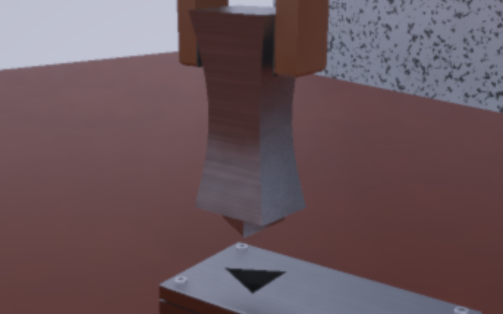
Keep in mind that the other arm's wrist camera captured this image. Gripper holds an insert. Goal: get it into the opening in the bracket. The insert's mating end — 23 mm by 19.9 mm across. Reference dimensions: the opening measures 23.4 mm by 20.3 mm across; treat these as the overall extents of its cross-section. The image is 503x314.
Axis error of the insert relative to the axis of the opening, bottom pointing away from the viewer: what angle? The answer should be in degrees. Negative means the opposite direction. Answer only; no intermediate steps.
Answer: -1
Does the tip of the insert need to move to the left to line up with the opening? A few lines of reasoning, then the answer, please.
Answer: Bottom at (250, 225), opening at (254, 277)
Gap along the axis ≈ 20.4 mm
Pushed straight in, it lands at (247, 278)
Its miss has a component of 6.7 px to the left
Scale that way ≈ 2.78 px/mm
Offset = 6.7 / 2.78 = 2.4 mm
Final answer: No
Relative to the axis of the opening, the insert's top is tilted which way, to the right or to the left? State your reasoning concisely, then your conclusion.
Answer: Bottom at (250, 225)
50 mm back along its center line: (250, 77)
If it were straight, that would be at (256, 77)
The difference has a component of 5.8 px to the left
At about 3.14 px/mm, that's 5.8 / 3.14 = 1.8 mm
Its top leans asin(1.8 / 50) = 2° that way, so its bottom points to the right
Final answer: Left
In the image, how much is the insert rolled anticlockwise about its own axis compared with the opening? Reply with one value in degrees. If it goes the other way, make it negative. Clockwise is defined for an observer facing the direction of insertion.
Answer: -6
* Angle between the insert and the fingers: 0°
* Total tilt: 2°
